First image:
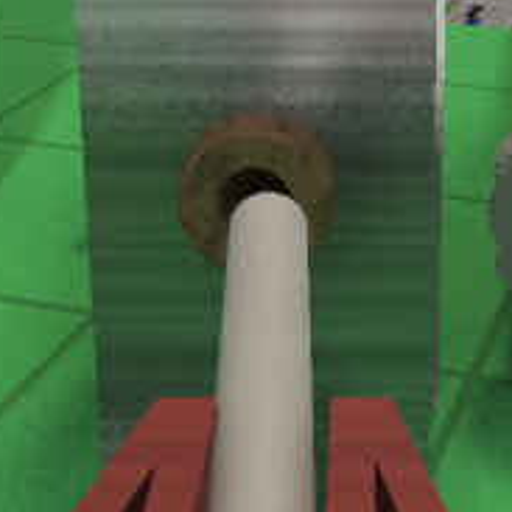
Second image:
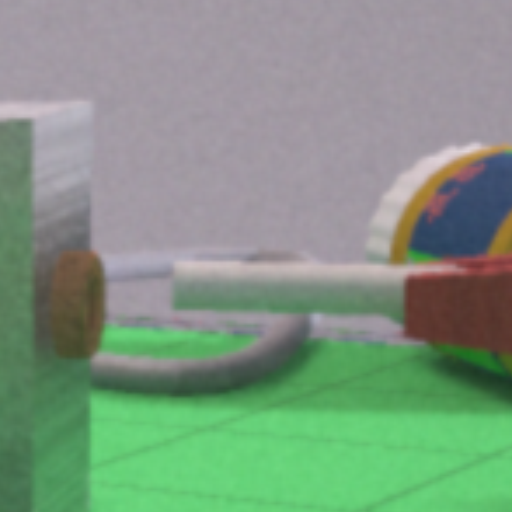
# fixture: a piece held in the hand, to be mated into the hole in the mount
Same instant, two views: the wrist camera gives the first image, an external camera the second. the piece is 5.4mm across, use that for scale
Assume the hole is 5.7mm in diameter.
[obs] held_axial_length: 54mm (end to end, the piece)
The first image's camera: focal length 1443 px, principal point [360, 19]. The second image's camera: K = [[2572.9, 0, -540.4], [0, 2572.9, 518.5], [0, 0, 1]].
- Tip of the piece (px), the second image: [175, 285]
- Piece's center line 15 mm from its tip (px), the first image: [265, 342]
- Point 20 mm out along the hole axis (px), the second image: [281, 308]
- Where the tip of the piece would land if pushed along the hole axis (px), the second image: [99, 284]
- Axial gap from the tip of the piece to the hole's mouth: 8.3 mm
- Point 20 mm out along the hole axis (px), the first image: [224, 340]
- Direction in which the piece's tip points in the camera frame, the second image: [-0.93, -0.06, 0.37]
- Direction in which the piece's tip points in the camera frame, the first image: [-0.05, -0.32, 0.95]
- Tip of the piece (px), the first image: [268, 228]
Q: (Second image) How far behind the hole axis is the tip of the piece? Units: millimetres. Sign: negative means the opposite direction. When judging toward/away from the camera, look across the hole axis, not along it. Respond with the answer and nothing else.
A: 1.5
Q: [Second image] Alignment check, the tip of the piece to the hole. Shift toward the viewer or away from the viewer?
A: Toward
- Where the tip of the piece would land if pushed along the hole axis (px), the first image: [277, 180]
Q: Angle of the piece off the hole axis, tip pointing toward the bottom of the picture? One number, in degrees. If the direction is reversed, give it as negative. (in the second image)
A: -1
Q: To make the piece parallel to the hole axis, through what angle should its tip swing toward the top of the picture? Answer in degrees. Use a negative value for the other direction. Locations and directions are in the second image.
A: -1
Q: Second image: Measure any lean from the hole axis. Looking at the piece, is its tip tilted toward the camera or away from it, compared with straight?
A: toward
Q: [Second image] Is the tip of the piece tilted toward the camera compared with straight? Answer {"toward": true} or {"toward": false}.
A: {"toward": true}
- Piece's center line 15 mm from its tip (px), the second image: [317, 289]
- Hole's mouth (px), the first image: [254, 206]
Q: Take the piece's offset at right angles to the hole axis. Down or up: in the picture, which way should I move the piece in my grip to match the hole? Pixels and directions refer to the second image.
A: down
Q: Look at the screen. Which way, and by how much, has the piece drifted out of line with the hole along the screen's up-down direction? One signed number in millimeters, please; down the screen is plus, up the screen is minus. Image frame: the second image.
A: -2.4 mm
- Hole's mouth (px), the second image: [95, 305]
